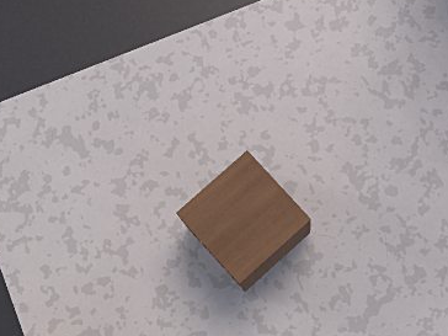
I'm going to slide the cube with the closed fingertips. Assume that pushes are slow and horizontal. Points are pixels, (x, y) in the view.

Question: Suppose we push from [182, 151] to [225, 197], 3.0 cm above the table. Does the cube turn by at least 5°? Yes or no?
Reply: No
